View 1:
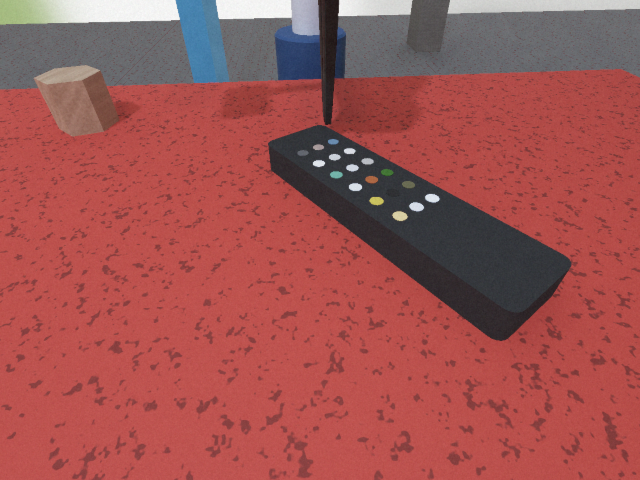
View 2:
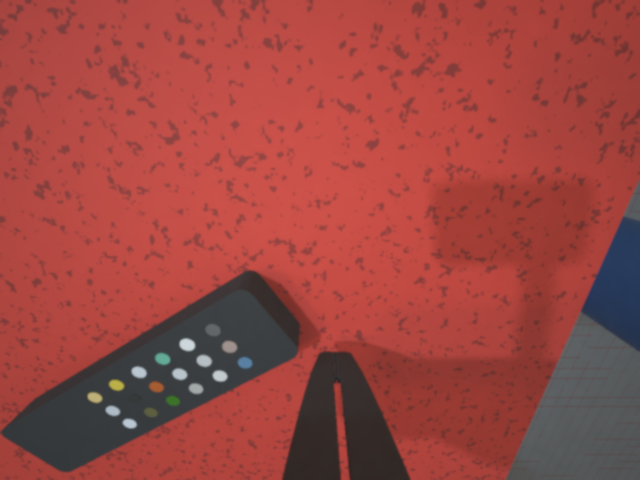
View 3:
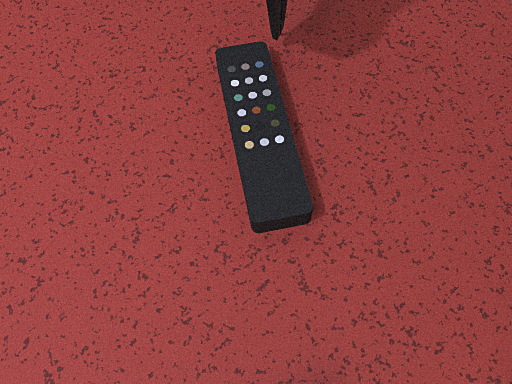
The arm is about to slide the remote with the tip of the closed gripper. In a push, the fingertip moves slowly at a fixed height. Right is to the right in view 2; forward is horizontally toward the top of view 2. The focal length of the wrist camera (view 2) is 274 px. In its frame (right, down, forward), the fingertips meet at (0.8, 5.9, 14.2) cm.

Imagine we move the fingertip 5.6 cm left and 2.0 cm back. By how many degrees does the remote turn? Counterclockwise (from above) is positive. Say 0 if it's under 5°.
0
